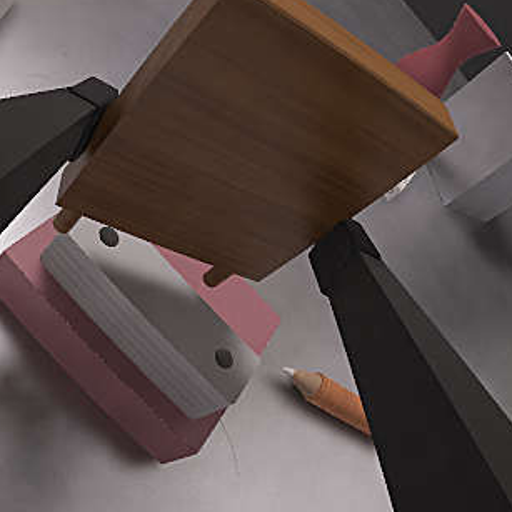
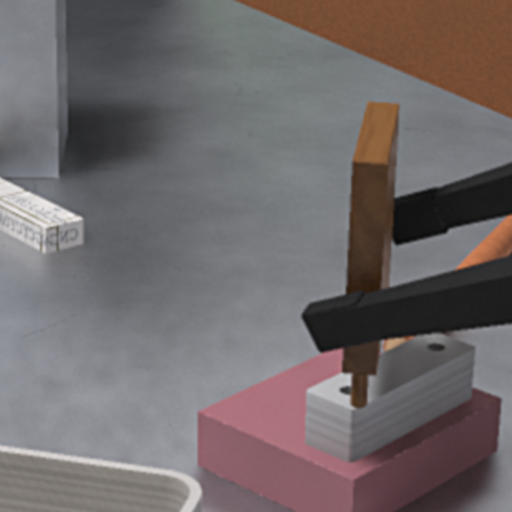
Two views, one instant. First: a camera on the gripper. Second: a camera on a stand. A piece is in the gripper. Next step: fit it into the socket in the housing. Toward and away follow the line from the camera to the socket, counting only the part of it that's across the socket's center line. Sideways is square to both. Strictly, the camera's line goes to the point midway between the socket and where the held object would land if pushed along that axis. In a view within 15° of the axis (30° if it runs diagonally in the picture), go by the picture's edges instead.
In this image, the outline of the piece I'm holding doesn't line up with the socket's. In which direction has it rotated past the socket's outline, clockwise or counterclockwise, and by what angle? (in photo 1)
Counterclockwise, 34°.
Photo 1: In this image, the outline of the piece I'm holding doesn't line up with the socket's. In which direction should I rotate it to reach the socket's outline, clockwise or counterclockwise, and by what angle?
Clockwise, 34°.
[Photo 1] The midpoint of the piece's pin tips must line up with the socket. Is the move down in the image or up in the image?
down
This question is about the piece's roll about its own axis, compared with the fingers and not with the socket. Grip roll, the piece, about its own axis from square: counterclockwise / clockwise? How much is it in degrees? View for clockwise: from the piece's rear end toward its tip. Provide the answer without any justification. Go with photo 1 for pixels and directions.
16 degrees counterclockwise
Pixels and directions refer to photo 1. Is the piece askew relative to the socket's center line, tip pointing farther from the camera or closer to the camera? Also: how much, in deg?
0 degrees
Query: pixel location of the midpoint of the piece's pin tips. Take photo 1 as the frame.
(138, 255)
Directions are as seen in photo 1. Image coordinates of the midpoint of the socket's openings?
(166, 299)
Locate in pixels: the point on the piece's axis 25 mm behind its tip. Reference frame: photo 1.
(204, 196)
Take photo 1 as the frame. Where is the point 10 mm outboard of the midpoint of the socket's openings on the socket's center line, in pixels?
(192, 280)
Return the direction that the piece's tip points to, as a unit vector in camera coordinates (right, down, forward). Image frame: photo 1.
[-0.58, 0.56, 0.59]
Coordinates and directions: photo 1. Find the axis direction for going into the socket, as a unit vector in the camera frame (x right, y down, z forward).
[-0.59, 0.56, 0.58]
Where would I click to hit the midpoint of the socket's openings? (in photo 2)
(393, 368)
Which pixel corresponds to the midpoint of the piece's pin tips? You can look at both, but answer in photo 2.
(364, 373)
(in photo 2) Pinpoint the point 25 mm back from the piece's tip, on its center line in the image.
(368, 284)
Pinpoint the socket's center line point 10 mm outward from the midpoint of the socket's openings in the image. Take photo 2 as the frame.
(395, 333)
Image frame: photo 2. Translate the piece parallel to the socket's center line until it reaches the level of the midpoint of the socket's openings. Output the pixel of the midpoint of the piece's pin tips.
(363, 380)
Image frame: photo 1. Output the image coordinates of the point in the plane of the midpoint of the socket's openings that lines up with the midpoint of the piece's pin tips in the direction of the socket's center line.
(134, 259)
